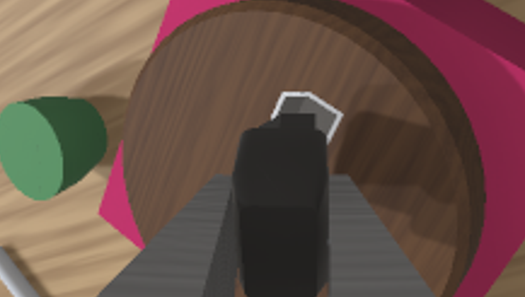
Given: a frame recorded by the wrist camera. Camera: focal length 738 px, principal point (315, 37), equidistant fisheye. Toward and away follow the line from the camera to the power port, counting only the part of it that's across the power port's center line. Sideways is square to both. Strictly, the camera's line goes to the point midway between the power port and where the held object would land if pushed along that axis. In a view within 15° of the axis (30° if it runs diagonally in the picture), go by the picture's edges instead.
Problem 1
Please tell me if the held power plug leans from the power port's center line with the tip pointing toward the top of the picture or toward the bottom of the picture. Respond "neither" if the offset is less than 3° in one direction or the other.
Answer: Up
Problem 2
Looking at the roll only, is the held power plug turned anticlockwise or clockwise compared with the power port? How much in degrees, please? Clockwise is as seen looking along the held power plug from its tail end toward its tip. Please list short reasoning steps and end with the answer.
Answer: Across its tip, its midline runs from (260, 154) to (315, 154)
Matched to the power port, that would run from (261, 145) to (313, 164)
So it's rolled about 23° anticlockwise
So: Anticlockwise, 23°
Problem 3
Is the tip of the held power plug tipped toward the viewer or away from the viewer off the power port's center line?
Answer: Away
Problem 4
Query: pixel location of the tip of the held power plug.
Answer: (287, 154)
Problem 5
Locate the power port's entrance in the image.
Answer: (295, 137)
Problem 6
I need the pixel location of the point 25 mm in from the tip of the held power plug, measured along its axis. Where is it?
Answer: (281, 236)
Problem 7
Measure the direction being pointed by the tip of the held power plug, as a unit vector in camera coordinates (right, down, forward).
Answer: [0.01, -0.36, 0.93]
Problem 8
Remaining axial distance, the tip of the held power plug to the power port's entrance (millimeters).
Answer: 6.8 mm
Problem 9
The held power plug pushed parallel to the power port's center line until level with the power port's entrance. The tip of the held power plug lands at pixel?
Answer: (304, 144)
